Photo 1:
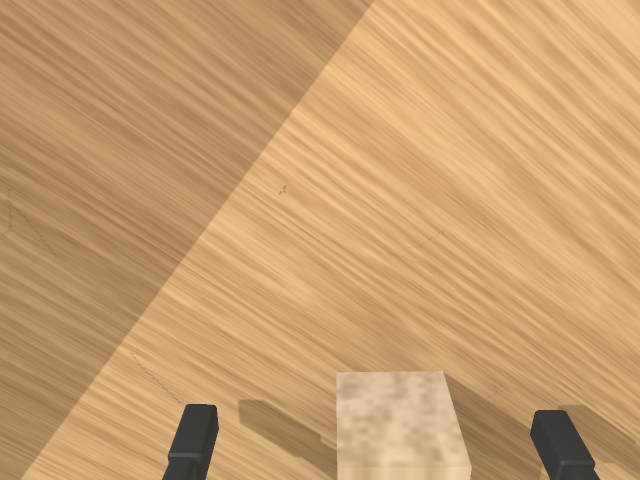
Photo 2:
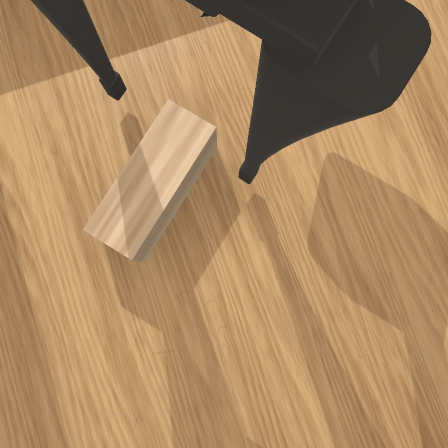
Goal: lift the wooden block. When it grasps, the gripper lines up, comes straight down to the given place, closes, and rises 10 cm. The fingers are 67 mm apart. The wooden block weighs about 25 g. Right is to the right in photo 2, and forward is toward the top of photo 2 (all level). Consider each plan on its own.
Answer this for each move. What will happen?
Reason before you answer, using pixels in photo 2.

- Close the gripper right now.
Open fingertips: [123, 95] and [241, 170]
Their height above the table: 9 mm
Way in: clear.
The fingers overlap it by 17 mm from their tips.
Width at the pads: 24 mm
Once gripped, the pads press on it about 5° from head-on.
Weight: about 25 g
Center of mass: [156, 184], 28 mm horizontally from the middle of where it's gripped
The pads can hold that.
Answer: It's held firmly, and lifts cleanly.

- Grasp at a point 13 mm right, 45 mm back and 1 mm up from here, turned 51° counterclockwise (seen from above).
Open fingertips: [138, 250] and [280, 205]
Their height above the table: 10 mm
Way in: a finger hits the wooden block at [126, 241].
Answer: A finger hits the wooden block on the way in.

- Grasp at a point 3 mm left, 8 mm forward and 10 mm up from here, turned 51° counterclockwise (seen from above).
Open fingertips: [100, 127] and [244, 85]
Their height above the table: 20 mm
Way in: clear.
The fingers overlap it by 7 mm from their tips.
They meet a corner or a slope.
That's too steep for friction to hold.
Answer: It slips out as the fingers close.

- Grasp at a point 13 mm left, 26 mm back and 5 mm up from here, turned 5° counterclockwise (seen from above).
Open fingertips: [87, 151] and [217, 219]
Their height above the table: 14 mm
Way in: clear.
The fingers overlap it by 13 mm from their tips.
Width at the pads: 23 mm
Once gripped, the pads press on it head-on.
Weight: about 25 g
Center of mass: [156, 184], 2 mm horizontally from the middle of where it's gripped
The pads can hold that.
Answer: It's held firmly, and lifts cleanly.

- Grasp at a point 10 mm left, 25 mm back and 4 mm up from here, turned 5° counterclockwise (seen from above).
Open fingertips: [94, 150] and [224, 218]
Their height above the table: 13 mm
Way in: clear.
The fingers overlap it by 14 mm from their tips.
Width at the pads: 23 mm
Once gripped, the pads press on it head-on.
Weight: about 25 g
Center of mass: [156, 184], 1 mm horizontally from the middle of where it's gripped
The pads can hold that.
Answer: It's held firmly, and lifts cleanly.
